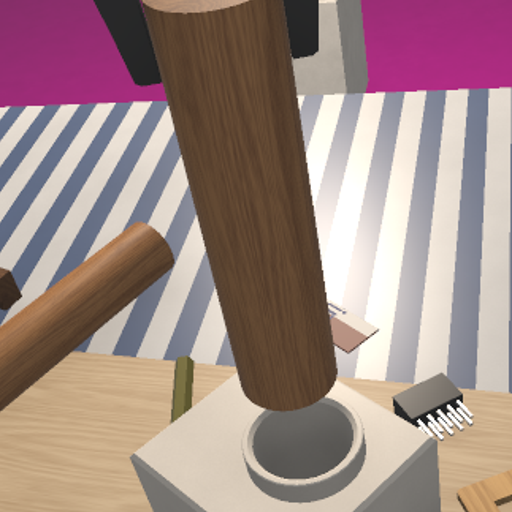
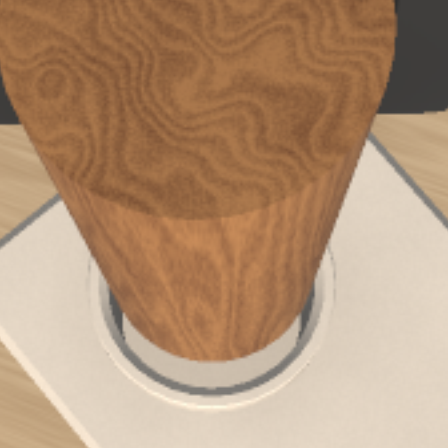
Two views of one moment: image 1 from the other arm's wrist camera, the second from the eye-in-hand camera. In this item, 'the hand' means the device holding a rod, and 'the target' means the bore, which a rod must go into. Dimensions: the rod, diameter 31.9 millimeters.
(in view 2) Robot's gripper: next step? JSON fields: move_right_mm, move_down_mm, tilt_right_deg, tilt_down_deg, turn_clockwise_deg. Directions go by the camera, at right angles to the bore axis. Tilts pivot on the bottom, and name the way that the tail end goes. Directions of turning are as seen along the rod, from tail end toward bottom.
{"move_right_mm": 0.0, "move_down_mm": -0.4, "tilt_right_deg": 1, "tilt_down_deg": 0, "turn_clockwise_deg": 0}
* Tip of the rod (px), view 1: (288, 374)
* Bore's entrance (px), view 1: (302, 436)
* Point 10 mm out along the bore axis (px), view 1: (298, 417)
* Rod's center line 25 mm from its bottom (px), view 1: (277, 318)
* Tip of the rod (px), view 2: (211, 259)
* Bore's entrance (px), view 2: (211, 283)
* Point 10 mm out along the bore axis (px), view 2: (211, 275)
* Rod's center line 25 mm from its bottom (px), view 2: (209, 233)
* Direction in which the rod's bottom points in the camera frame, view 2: [0.04, 0.18, 0.98]
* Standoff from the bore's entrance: 30.5 mm
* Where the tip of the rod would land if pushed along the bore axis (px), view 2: (211, 285)
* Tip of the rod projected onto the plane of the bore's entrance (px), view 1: (302, 435)
